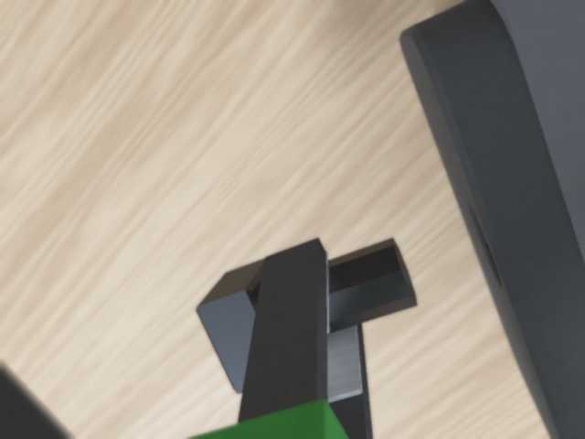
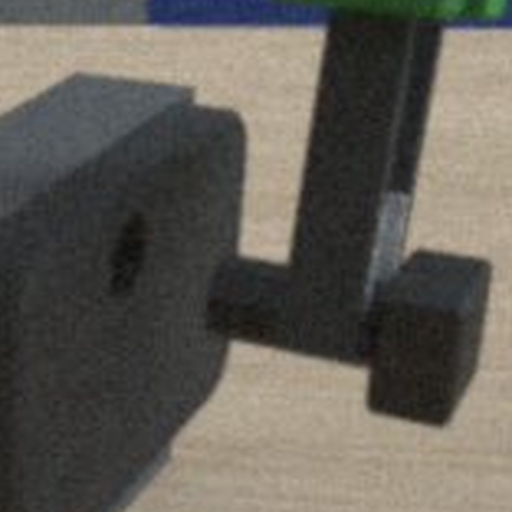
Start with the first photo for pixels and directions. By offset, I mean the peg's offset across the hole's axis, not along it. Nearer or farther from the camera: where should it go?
nearer
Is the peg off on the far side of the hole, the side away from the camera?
Yes
